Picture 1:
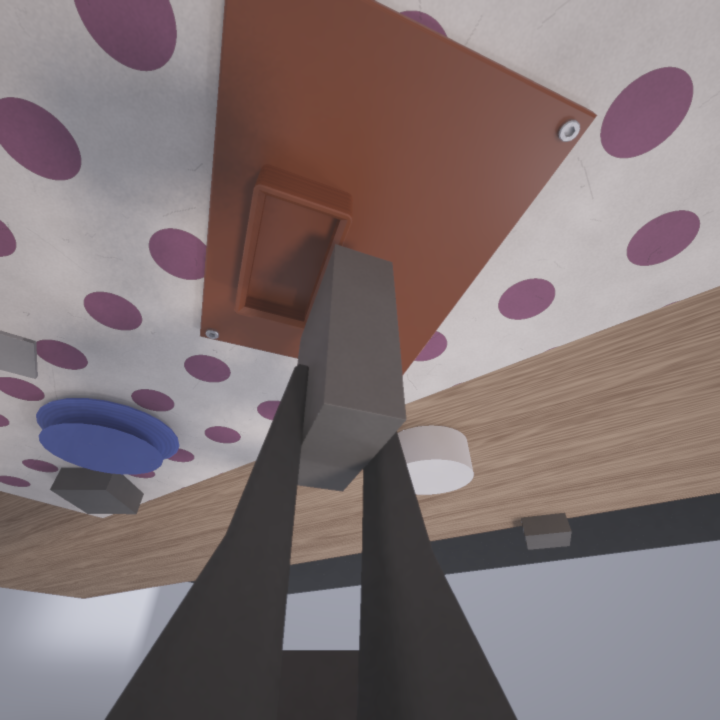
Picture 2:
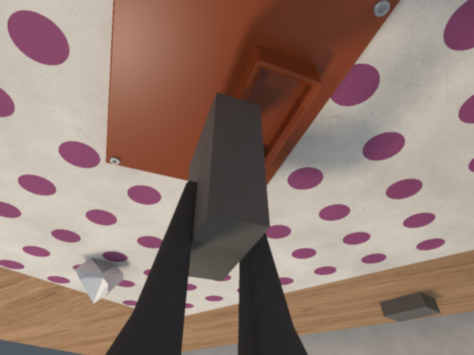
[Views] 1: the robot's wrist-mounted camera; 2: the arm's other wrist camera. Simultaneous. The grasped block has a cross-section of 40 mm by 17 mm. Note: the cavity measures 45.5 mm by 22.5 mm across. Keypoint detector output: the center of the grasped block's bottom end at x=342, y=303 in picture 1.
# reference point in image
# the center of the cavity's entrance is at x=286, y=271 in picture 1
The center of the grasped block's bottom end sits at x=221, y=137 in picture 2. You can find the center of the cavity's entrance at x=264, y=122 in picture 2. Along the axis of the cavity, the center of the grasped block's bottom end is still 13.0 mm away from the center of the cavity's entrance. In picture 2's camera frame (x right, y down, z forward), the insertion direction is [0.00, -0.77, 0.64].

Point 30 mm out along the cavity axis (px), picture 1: x=273, y=336
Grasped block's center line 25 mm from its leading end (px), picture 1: x=339, y=365
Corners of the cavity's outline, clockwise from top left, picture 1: x=264, y=197, x=340, y=223, x=303, y=325, x=243, y=309
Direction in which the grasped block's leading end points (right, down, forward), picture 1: [0.00, -0.77, 0.64]
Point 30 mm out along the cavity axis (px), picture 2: x=269, y=172
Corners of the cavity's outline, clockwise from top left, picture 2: x=262, y=70, x=313, y=88, x=266, y=160, x=224, y=149
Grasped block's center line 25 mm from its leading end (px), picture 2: x=219, y=184
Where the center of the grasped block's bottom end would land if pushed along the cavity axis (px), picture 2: x=222, y=117
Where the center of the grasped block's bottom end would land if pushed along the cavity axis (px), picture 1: x=343, y=278
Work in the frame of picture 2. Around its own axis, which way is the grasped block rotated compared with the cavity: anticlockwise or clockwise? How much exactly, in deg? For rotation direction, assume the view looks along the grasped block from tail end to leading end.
0°
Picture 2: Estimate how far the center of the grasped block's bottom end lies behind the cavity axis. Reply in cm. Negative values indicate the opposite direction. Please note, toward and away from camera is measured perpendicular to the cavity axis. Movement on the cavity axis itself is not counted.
-0.35
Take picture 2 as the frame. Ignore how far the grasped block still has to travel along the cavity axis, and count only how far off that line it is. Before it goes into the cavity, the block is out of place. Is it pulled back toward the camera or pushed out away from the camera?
Pulled back
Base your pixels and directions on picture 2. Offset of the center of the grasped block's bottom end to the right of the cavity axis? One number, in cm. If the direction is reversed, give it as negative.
-1.85
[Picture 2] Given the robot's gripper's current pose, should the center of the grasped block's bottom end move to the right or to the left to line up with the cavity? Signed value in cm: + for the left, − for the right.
-1.85
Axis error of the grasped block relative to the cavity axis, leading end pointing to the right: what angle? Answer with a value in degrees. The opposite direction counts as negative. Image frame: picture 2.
0
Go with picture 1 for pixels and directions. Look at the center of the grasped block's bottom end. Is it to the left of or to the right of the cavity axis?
Right
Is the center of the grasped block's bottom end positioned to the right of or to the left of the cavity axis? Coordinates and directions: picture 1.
Right
